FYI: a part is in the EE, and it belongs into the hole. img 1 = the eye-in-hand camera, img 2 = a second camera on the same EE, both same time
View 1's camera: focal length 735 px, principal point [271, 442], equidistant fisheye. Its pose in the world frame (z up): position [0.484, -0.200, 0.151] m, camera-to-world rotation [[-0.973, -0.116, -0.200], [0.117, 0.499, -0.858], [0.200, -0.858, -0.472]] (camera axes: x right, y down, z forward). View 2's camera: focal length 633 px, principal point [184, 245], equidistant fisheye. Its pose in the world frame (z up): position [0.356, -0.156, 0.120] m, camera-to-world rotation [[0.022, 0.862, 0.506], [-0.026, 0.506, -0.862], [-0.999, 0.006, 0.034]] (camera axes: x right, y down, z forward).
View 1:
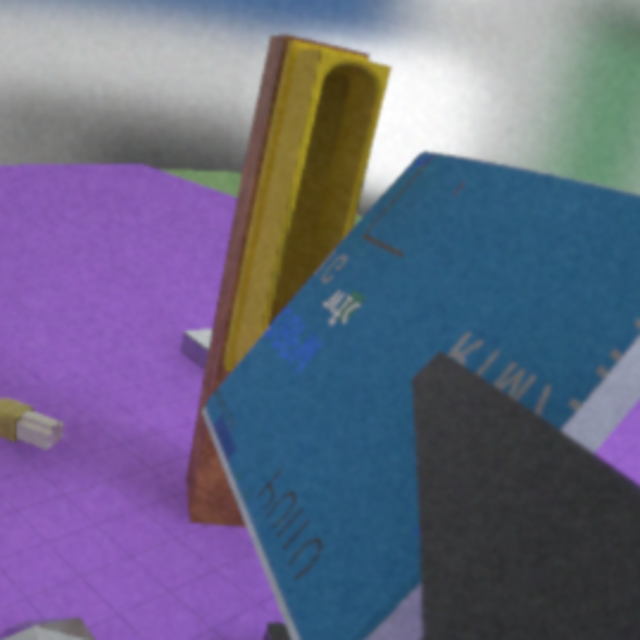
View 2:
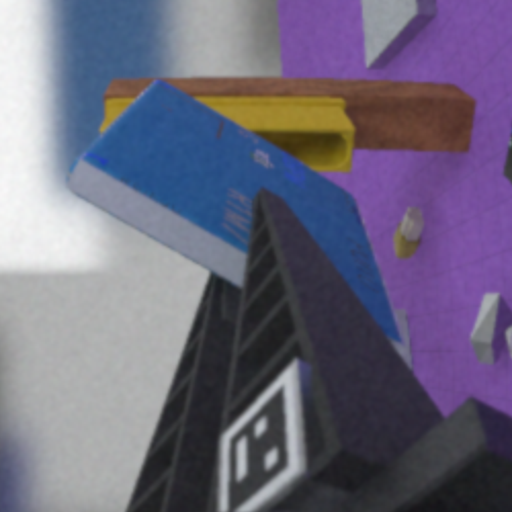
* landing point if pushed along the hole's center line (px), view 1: [319, 279]

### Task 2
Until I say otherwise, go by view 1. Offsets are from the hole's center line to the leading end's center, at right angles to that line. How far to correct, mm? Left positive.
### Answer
1.6 mm
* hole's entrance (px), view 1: [314, 244]

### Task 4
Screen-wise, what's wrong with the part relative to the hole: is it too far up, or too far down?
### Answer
It's too far down on the screen.

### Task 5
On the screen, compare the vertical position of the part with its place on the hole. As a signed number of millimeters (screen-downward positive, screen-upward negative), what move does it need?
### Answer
-9.2 mm
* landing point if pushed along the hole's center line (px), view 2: [252, 141]

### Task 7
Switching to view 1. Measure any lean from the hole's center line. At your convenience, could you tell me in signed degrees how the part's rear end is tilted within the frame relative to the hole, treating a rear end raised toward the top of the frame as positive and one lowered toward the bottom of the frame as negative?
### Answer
+4°

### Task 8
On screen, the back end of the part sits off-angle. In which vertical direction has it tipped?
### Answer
Up
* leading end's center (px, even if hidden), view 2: [253, 146]

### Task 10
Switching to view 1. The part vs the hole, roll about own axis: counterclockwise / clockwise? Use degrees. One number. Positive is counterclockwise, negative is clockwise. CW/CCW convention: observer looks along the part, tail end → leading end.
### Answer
-30

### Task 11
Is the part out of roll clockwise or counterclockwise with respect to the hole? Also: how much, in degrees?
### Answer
30° clockwise
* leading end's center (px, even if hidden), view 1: [324, 286]
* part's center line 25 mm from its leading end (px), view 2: [251, 167]
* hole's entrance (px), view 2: [228, 150]
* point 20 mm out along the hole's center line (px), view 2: [230, 170]
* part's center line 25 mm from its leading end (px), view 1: [359, 313]
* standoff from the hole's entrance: 5.3 mm

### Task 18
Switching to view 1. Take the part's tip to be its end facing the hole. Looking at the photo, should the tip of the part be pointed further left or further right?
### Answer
It should be pointed further right.

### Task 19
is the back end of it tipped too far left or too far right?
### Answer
right
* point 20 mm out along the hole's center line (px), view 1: [332, 267]

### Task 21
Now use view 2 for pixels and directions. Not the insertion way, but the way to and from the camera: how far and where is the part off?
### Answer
1.9 mm too close to the camera

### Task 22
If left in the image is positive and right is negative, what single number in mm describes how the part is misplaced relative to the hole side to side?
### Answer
-9.2 mm

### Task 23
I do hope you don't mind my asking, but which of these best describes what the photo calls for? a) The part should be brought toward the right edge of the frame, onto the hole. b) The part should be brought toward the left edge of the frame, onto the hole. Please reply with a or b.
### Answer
b
